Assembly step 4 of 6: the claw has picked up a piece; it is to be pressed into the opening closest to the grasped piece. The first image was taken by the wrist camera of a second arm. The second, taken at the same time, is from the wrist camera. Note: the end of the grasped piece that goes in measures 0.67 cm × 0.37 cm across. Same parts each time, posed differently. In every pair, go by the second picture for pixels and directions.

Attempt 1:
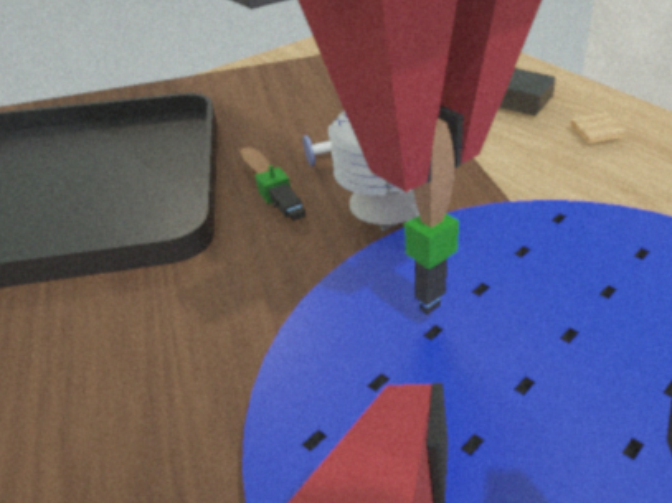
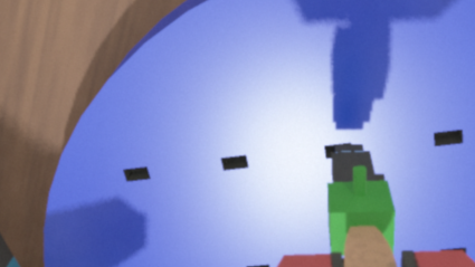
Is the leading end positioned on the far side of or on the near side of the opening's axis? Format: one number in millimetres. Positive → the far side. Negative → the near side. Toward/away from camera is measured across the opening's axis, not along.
-3.6
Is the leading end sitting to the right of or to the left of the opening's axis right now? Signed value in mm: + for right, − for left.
2.5
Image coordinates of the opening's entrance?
[338, 150]

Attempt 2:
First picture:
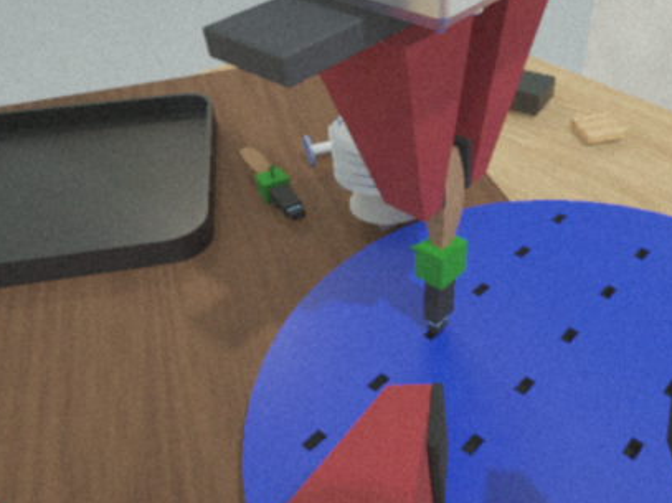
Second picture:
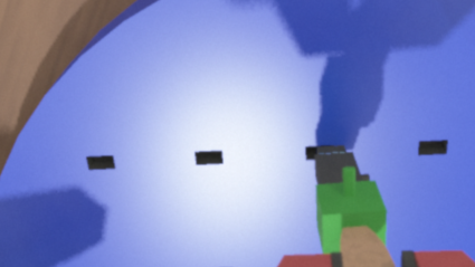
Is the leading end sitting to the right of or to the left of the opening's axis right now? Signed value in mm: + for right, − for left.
2.6
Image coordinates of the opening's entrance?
[319, 152]
